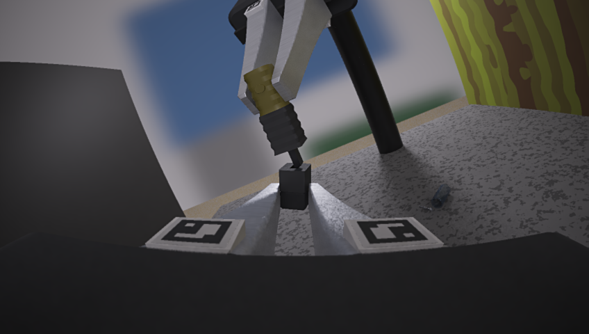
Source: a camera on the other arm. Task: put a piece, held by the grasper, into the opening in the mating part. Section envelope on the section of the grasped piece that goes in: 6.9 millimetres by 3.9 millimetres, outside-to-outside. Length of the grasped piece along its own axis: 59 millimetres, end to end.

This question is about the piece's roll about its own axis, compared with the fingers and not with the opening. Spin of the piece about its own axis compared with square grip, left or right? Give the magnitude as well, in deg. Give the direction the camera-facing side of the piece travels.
Unclear from this view: probably between 6° left and 34° right. A closer look or another angle would help.
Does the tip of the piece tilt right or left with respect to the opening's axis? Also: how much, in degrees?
21° right
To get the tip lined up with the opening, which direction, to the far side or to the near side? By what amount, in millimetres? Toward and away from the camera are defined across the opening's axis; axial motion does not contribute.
Hard to tell from this view: probably between 1.0 mm to the far side and 11.0 mm to the far side. I'd look again from closer, or from another side.
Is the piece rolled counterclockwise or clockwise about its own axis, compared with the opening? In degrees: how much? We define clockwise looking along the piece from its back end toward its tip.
Hard to tell from this view: somewhere between 14° clockwise and 25° counterclockwise. I'd look again from closer, or from another side.
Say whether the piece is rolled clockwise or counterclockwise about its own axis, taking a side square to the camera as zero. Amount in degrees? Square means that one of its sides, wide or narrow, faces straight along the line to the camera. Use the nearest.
Unclear from this view: probably between 48° clockwise and 8° clockwise. A closer look or another angle would help.
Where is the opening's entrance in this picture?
(295, 166)
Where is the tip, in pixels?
(299, 164)
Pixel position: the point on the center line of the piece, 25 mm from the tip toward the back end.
(282, 125)
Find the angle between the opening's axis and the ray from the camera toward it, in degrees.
76
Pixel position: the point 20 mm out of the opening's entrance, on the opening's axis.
(294, 132)
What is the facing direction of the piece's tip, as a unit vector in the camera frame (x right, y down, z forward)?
[0.39, 0.89, 0.25]
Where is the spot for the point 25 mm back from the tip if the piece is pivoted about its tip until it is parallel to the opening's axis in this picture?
(298, 121)
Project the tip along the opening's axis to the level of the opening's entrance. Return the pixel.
(299, 167)
